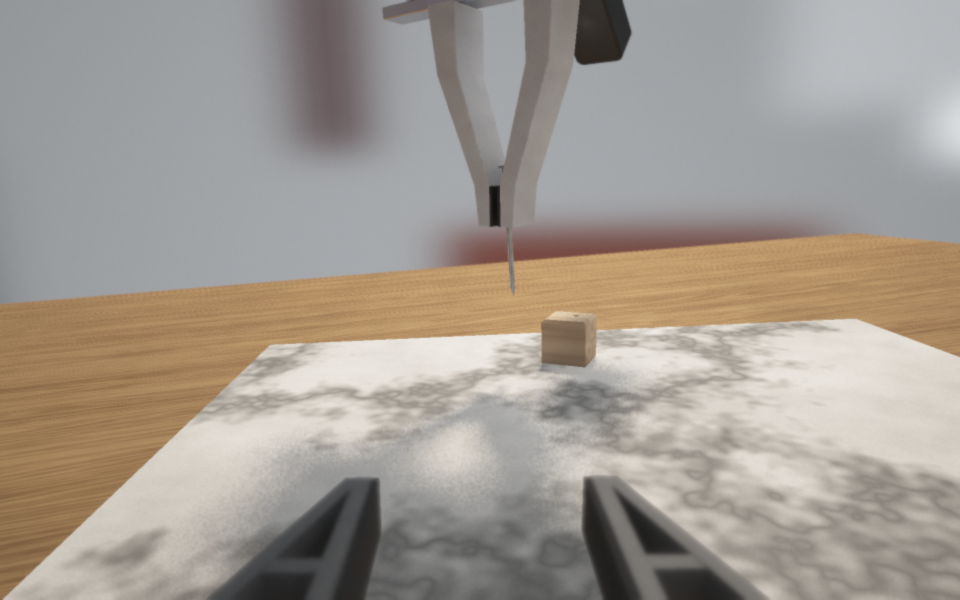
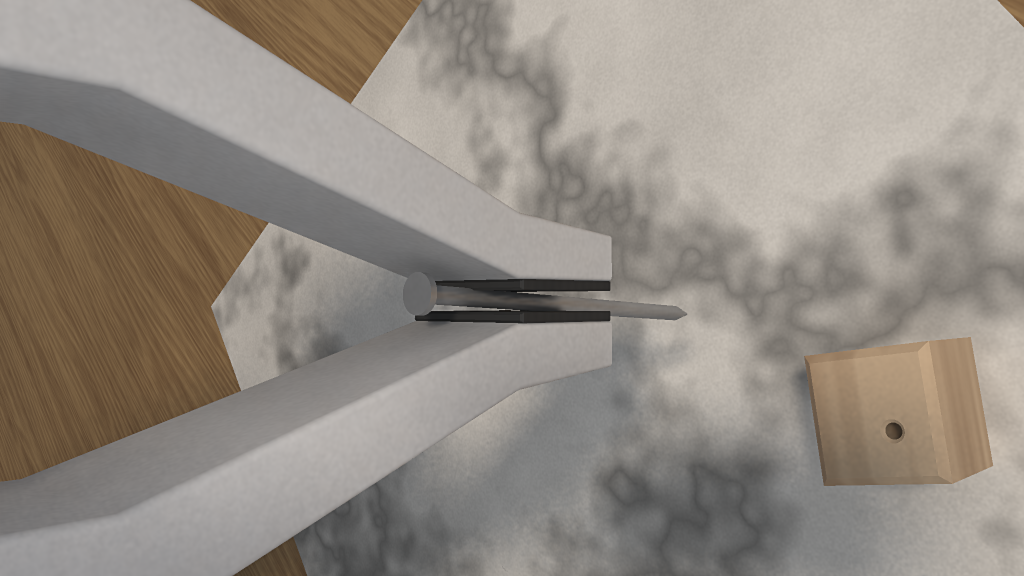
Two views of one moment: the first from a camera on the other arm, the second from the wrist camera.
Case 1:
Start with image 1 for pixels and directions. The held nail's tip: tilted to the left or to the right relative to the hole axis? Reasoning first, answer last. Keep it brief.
Tip at (513, 295)
30 mm back along its center line: (509, 234)
If it were straight, that would be at (511, 234)
The difference has a component of 2.9 px to the left
At about 2.07 px/mm, that's 2.9 / 2.07 = 1.4 mm
Its back end leans asin(1.4 / 30) = 3° that way, so its tip points to the right
So: right

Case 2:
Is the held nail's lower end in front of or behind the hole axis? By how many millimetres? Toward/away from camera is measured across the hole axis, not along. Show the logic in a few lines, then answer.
Image 1: tip at (513, 295), hole at (575, 315)
Image 2: tip at (686, 314), hole at (892, 431)
Let g be the gap along the axis, d the offset away from image 1's camera, and s the offset to the right in image 1
s ≈ -31.3 mm
In image 1 it looks 9.5 mm out along the axis: 0.97 g + 0.24 d + 0.01 s = 9.5
In image 2 it looks 25.5 mm out along the axis: 0.37 g - 0.92 d - 0.12 s = 25.5
Solving: g = 14.5 mm, d = -17.8 mm
So: in front, 17.8 mm

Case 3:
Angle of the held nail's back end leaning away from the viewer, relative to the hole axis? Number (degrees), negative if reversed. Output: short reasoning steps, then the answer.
If it were straight, the held nail would be seen about 78° from end-on
It's seen about 80° from end-on
Its back end leans 80 - 78 = 2° away from the viewer, so its tip points toward the viewer
So: 2

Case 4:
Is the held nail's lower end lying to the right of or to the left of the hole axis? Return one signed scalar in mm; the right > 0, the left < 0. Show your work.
Tip at (513, 295), hole at (575, 315)
Gap along the axis ≈ 14.6 mm
Pushed straight in, it lands at (514, 324)
Its miss has a component of 61.9 px to the left
Scale that way ≈ 1.98 px/mm
Offset = 61.9 / 1.98 = 31.3 mm
So: -31.3
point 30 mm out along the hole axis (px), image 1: (575, 258)
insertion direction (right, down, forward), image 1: [0.03, 0.98, 0.21]
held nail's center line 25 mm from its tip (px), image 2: (599, 307)
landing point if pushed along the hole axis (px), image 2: (728, 313)
